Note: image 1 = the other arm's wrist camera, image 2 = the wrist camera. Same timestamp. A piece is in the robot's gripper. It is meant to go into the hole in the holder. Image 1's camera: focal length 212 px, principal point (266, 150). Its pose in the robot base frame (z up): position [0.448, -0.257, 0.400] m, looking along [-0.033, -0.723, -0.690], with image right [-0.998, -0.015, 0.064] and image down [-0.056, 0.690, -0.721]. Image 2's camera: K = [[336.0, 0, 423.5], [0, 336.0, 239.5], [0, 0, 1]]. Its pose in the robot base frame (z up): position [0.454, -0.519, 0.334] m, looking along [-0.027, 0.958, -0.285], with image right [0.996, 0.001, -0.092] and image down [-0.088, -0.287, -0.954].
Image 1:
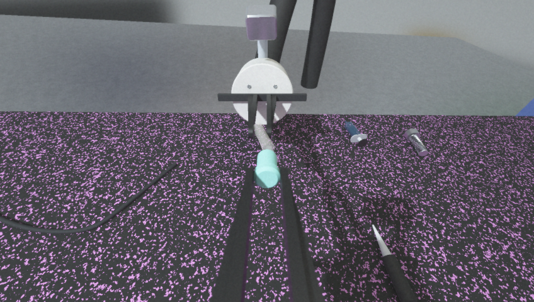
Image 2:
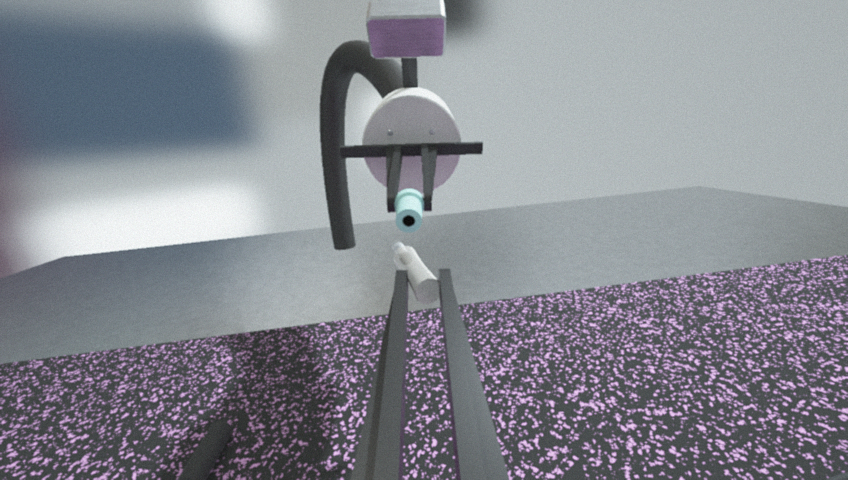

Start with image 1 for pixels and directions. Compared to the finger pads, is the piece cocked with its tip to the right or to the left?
right
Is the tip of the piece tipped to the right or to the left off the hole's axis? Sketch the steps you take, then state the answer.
Tip at (275, 160)
30 mm back along its center line: (263, 138)
If it were straight, that would be at (274, 141)
The difference has a component of 10.4 px to the left
At about 1.17 px/mm, that's 10.4 / 1.17 = 8.9 mm
Its tail end leans asin(8.9 / 30) = 17° that way, so its tip points to the right
Final answer: right
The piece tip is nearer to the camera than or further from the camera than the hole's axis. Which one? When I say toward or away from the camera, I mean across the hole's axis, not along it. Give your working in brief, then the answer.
Image 1: tip at (275, 160), hole at (266, 157)
Image 2: tip at (396, 244), hole at (408, 221)
Let g be the gap along the axis, d the offset away from image 1's camera, and s the offset to the right in image 1
s ≈ 5.8 mm
In image 1 it looks -2.4 mm out along the axis: 0.53 g - 0.84 d + 0.03 s = -2.4
In image 2 it looks 11.7 mm out along the axis: 0.45 g + 0.89 d + 0.04 s = 11.7
Solving: g = 8.6 mm, d = 8.5 mm
Final answer: further
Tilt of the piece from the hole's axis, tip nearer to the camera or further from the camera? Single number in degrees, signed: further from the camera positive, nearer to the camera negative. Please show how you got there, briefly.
Tip at (275, 160)
30 mm back along its center line: (263, 138)
If it were straight, that would be at (274, 141)
The difference has a component of 4.7 px nearer to the camera
At about 1.04 px/mm, that's 4.7 / 1.04 = 4.5 mm
Its tail end leans asin(4.5 / 30) = 9° that way, so its tip points further from the camera
Final answer: +9
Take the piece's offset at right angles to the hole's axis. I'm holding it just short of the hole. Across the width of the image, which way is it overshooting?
To the right.
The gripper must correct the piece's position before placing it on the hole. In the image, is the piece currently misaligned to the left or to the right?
To the right
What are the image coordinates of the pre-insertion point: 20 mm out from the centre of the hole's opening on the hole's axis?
(266, 143)
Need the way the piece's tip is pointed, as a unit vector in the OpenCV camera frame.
[0.30, 0.60, -0.74]
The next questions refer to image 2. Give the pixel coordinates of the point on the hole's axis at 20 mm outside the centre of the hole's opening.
(407, 241)
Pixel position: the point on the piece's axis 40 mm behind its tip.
(422, 282)
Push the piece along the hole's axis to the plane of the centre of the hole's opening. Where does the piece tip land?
(397, 236)
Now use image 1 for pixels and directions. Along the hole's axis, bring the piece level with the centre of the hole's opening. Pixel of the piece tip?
(275, 167)
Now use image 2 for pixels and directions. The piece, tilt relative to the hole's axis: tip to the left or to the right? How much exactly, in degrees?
left, 16°
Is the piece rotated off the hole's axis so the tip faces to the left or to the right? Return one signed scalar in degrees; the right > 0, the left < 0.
-16
